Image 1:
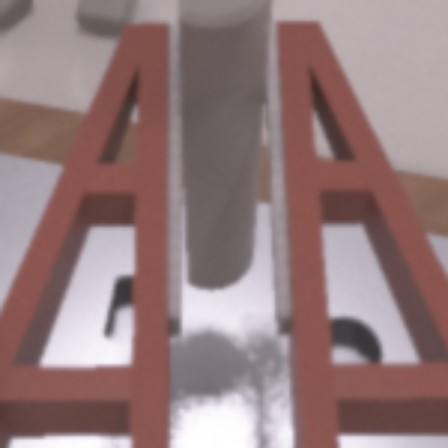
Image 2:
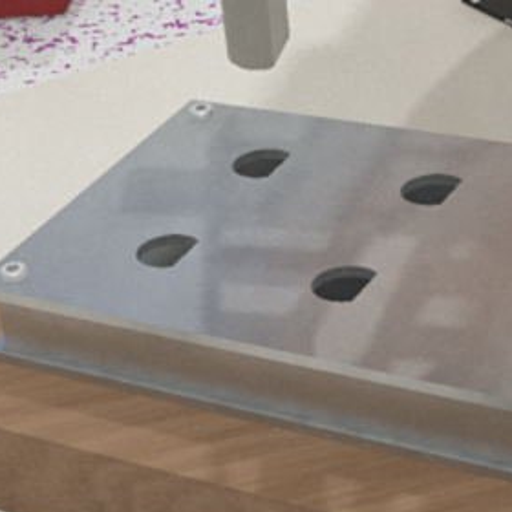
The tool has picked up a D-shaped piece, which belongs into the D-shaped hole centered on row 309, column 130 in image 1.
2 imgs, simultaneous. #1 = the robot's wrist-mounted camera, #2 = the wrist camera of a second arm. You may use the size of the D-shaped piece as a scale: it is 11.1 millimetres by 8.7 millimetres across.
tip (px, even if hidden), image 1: (211,252)
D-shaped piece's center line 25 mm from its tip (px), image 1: (211,158)
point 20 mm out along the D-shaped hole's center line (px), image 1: (124,269)
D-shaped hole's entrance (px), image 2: (346,283)
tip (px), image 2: (263,54)
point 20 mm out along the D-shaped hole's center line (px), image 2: (338,174)
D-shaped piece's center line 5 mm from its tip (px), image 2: (259,25)
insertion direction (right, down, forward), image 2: [0.14, 0.80, 0.58]
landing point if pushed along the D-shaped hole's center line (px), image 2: (282,267)
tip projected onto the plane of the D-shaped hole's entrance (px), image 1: (206,333)
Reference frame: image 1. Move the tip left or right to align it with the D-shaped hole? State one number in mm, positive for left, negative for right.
+12
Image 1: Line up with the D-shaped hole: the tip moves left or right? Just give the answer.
left
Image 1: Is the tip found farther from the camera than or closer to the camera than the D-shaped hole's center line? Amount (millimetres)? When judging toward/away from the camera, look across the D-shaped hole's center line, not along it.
4 mm closer
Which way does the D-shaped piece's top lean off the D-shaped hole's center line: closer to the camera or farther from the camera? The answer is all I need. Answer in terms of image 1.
farther
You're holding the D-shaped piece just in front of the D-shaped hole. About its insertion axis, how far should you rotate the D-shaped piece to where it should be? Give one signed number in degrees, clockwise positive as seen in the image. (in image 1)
+12°
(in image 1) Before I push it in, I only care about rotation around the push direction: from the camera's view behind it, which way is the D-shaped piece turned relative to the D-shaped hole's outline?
Counterclockwise
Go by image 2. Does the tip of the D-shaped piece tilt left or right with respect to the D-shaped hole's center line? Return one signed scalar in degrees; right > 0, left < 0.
+1
